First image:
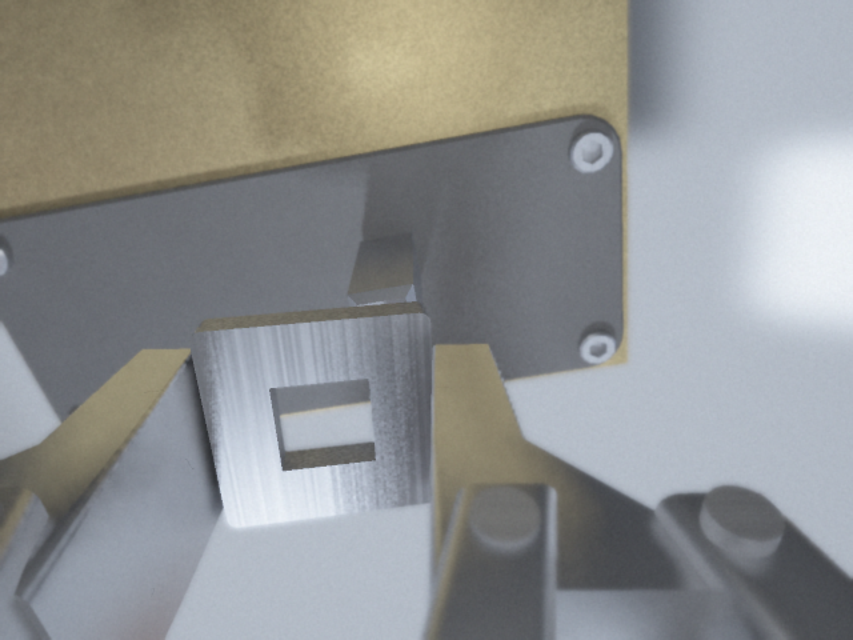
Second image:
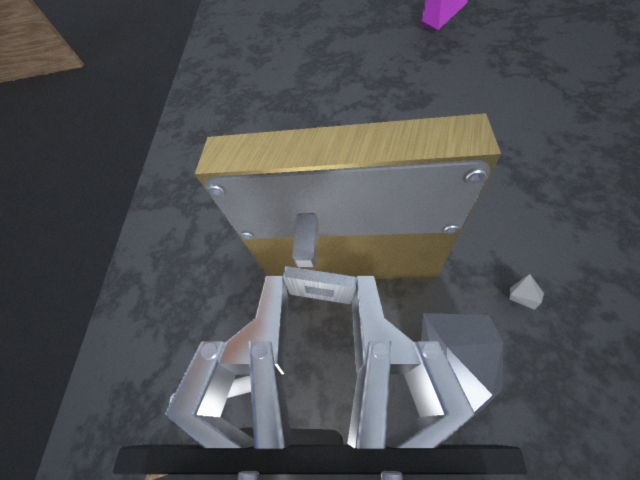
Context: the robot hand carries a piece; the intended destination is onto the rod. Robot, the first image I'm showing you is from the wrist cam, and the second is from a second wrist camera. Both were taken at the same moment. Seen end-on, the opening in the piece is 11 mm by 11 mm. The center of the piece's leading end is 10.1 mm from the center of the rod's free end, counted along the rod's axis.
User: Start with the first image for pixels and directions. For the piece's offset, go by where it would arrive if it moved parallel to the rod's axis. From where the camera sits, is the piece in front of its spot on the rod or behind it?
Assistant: behind
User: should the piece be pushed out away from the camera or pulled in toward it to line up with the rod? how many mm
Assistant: pulled in toward the camera, 7.7 mm
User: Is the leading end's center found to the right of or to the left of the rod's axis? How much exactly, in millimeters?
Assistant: Left, 5.9 mm
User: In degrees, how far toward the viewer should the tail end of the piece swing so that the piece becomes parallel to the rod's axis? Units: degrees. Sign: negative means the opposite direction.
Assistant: -7
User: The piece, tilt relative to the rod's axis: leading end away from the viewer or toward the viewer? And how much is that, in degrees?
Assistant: Away, 7°
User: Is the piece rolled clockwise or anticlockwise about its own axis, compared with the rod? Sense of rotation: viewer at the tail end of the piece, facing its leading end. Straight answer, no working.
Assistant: Clockwise
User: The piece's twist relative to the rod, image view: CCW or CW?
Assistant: CW
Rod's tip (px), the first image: [386, 322]
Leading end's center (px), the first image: [325, 407]
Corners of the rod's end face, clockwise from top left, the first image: [357, 305], [405, 297], [414, 339], [367, 347]
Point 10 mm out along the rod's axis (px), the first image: [382, 361]
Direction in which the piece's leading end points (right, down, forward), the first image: [-0.14, -0.35, 0.93]
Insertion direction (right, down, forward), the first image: [-0.02, -0.45, 0.89]
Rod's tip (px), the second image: [304, 263]
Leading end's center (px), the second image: [321, 281]
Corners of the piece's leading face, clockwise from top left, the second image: [284, 265], [357, 276], [351, 294], [292, 284]
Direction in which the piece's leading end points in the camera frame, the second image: [0.16, -0.90, 0.40]
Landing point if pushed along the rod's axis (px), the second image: [322, 258]
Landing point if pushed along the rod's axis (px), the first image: [335, 364]
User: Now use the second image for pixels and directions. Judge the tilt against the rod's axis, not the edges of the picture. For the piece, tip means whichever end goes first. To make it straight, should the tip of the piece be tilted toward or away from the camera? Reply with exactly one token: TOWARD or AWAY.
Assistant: AWAY
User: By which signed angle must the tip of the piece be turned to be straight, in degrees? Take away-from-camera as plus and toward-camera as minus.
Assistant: +6°
